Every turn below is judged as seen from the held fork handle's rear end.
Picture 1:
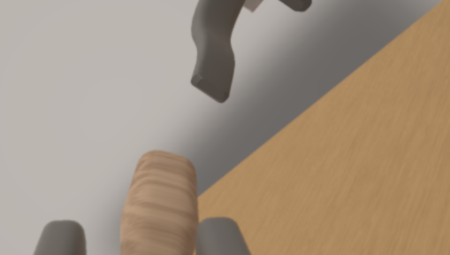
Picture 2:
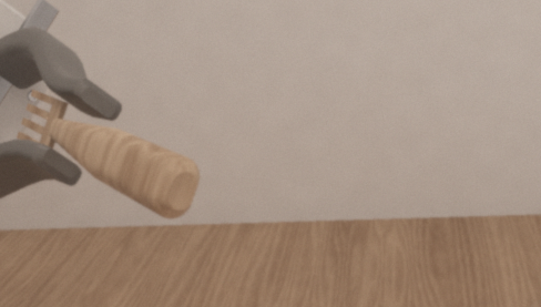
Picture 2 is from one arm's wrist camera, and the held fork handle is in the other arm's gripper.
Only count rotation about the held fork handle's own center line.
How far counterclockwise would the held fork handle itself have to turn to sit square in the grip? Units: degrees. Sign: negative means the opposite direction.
15

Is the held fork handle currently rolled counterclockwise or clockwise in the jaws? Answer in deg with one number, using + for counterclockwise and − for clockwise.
-15
